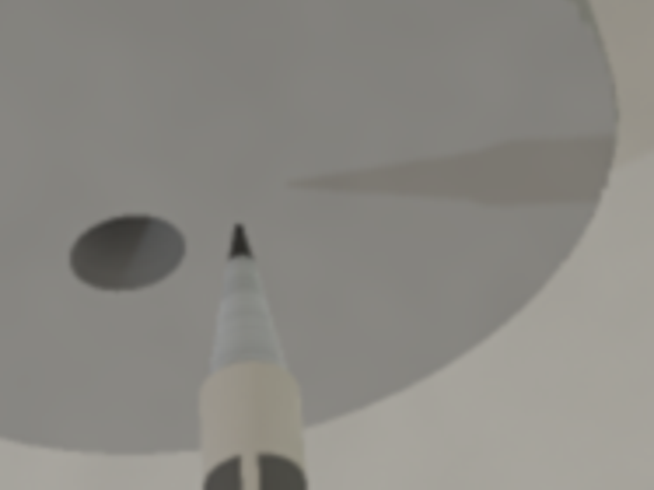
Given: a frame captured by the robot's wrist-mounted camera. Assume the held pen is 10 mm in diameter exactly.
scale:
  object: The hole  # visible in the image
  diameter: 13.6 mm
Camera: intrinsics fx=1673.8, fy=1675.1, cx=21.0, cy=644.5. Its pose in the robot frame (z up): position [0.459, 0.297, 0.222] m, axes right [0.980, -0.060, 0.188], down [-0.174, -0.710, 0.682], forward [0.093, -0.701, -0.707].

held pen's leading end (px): (238, 226)
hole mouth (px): (127, 254)
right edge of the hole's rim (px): (185, 243)
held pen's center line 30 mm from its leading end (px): (252, 441)
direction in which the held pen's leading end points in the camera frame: [0.03, -0.84, 0.54]
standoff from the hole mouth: 6.2 mm
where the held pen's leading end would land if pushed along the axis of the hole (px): (230, 182)
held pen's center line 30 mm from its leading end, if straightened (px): (280, 460)
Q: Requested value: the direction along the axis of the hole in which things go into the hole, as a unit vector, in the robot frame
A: [0.12, 0.33, -0.94]
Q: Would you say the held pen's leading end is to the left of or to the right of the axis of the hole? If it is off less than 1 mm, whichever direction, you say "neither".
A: right
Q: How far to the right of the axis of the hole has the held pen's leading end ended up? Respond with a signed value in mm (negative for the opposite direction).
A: +12.7
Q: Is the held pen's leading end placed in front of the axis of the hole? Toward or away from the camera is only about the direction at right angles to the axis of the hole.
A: yes
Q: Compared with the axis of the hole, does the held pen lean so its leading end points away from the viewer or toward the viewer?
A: away
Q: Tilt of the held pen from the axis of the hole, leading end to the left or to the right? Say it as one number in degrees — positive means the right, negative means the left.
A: +5
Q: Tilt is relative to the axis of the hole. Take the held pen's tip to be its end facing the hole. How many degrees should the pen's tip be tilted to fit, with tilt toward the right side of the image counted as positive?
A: -5°
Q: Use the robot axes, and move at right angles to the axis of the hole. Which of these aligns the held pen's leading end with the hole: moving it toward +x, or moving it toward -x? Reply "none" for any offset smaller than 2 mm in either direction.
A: -x
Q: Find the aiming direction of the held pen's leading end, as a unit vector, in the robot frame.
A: [0.22, 0.22, -0.95]
